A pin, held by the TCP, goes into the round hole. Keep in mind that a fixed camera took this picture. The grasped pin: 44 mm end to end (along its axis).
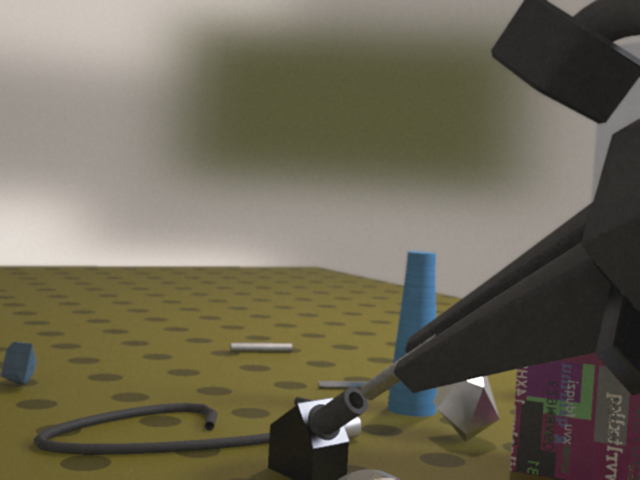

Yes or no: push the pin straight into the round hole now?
Yes. It's lined up and straight, so slide it straight in.
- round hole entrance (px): (356, 400)
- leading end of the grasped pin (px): (368, 392)
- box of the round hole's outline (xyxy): [348, 391, 363, 408]
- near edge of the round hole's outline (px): (350, 404)
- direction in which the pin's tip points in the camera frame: [-0.56, 0.53, 0.64]
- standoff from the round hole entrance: 8.0 mm
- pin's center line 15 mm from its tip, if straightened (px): (391, 375)
